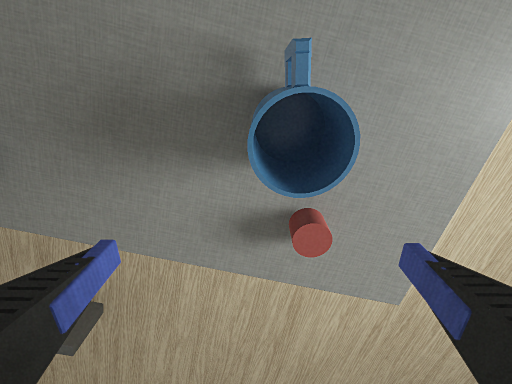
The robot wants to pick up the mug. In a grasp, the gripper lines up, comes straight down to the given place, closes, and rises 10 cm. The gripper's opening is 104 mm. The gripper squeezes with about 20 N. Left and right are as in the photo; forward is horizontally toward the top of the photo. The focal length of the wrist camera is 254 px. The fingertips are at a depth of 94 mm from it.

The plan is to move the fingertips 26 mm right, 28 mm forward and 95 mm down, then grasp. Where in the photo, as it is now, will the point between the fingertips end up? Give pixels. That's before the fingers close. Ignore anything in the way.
(299, 133)

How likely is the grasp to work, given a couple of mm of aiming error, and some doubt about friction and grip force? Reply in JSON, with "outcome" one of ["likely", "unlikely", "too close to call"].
{"outcome": "likely"}

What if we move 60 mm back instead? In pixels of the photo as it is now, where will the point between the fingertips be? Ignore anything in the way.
(258, 361)

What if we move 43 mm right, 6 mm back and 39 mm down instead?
(341, 216)

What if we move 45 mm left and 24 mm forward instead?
(126, 192)

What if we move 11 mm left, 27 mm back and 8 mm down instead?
(234, 292)

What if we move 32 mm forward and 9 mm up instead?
(259, 179)

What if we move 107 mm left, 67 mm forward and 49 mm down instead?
(24, 62)

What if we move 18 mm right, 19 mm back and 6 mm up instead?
(305, 303)

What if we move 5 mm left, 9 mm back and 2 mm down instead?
(245, 268)
